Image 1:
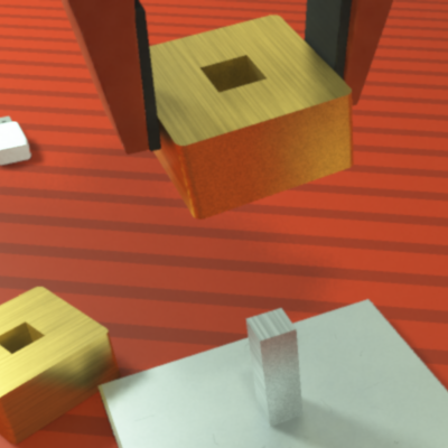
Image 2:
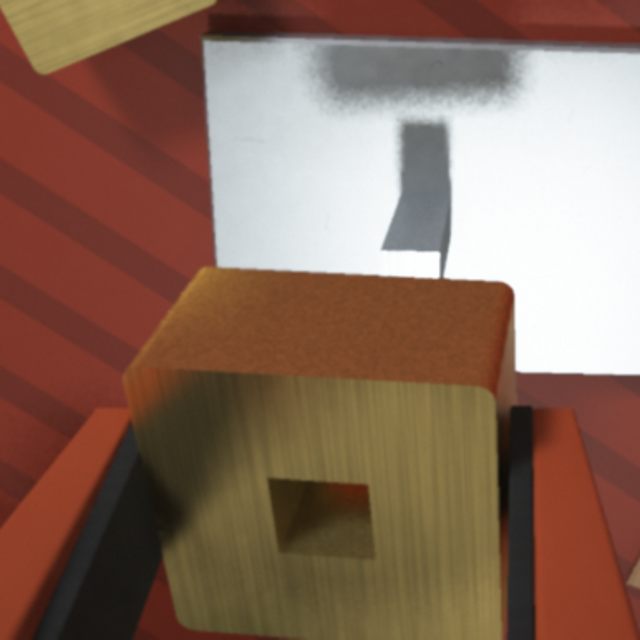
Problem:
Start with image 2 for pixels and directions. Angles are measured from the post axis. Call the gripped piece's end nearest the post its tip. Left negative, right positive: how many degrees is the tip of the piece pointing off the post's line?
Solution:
3°

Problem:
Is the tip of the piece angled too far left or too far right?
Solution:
Too far right

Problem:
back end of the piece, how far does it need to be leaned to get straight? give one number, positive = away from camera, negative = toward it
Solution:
-10°

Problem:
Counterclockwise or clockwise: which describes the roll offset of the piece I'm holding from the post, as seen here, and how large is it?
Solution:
Counterclockwise, 2°.

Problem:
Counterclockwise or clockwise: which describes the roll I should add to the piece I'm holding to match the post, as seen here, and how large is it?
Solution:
Clockwise, 2°.

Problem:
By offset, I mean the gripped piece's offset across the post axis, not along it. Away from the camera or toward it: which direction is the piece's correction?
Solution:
Away from the camera.

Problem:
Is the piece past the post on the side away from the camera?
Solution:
No
